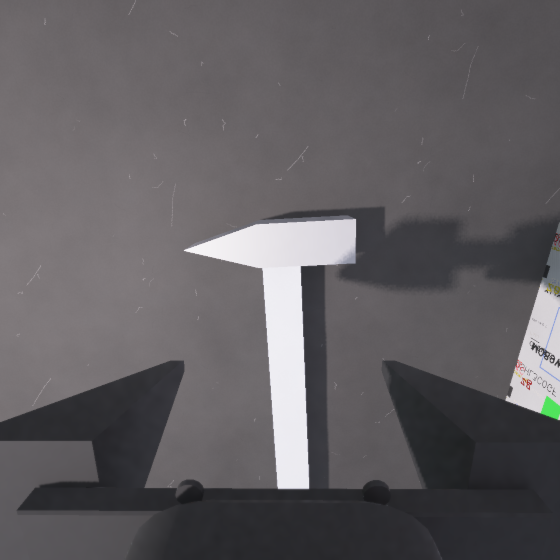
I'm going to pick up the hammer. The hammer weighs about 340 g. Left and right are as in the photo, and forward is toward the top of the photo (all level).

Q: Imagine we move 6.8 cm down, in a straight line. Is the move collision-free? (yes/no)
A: yes

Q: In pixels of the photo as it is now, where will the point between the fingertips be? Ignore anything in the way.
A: (282, 304)

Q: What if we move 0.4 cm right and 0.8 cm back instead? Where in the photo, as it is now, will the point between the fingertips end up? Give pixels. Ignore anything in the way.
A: (293, 384)

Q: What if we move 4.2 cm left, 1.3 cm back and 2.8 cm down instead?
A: (192, 360)
